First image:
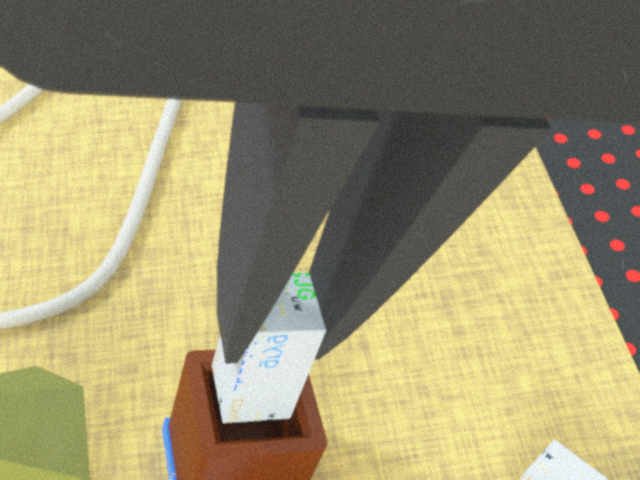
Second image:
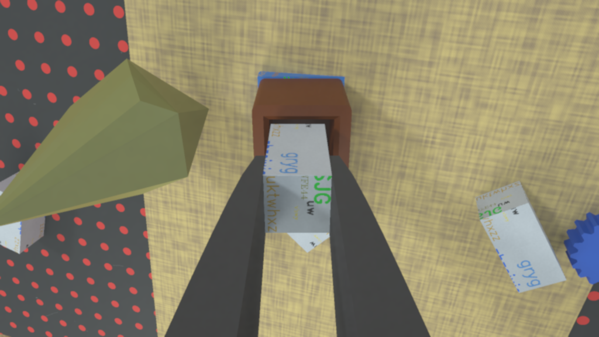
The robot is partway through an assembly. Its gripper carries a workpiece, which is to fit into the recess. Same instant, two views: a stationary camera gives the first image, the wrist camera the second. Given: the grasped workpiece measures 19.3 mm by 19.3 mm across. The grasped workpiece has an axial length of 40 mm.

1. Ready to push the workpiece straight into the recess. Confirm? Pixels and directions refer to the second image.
Not yet. Move the workpiece 1.7 mm farther from the camera. Then push it straight in.
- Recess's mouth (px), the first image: (255, 398)
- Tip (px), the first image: (250, 391)
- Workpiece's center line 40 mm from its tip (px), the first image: (281, 302)
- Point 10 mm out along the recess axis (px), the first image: (262, 378)
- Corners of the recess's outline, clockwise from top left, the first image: (207, 366), (286, 362), (304, 432), (221, 438)
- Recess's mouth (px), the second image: (301, 151)
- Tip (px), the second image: (297, 148)
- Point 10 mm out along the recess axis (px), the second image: (301, 162)
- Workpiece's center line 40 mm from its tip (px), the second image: (297, 204)
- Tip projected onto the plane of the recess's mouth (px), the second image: (297, 147)
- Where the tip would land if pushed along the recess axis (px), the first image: (249, 394)
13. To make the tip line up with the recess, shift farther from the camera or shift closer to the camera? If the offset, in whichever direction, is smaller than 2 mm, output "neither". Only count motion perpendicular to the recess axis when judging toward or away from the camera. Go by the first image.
neither
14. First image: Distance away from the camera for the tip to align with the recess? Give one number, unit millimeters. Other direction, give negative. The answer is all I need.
-0.8
